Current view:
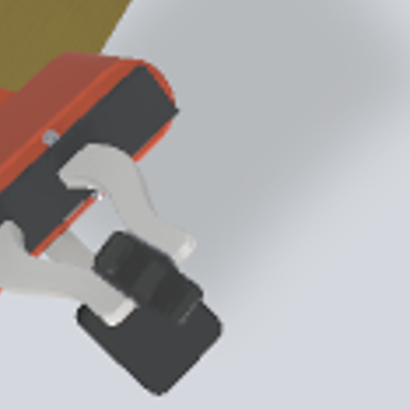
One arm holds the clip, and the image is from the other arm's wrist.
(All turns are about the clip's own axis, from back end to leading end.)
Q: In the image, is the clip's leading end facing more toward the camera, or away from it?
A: toward
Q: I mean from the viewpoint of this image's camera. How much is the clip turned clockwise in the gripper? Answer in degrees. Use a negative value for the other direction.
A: -9
